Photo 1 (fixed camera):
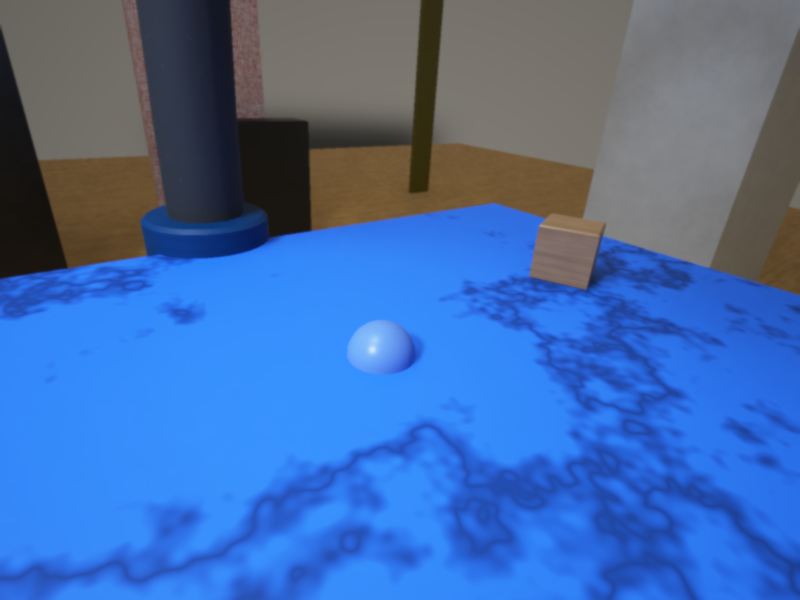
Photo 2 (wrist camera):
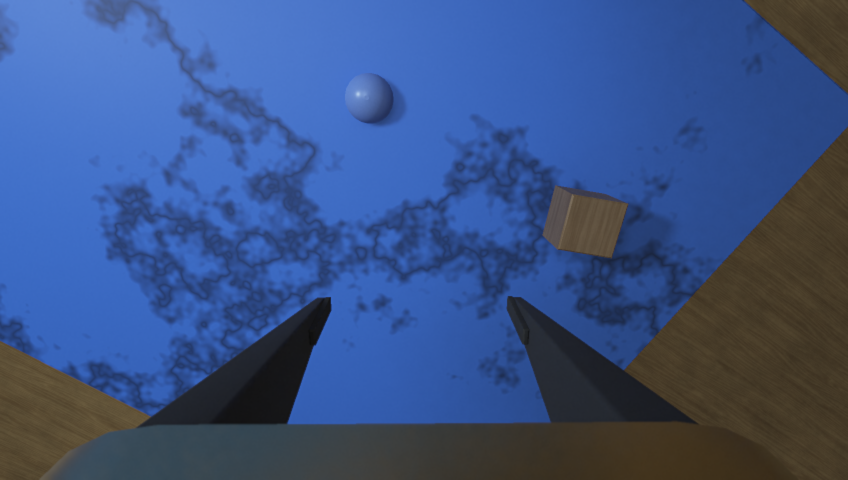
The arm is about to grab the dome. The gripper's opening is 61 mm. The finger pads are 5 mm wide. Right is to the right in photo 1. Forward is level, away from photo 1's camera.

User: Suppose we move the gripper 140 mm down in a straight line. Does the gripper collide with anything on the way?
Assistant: No
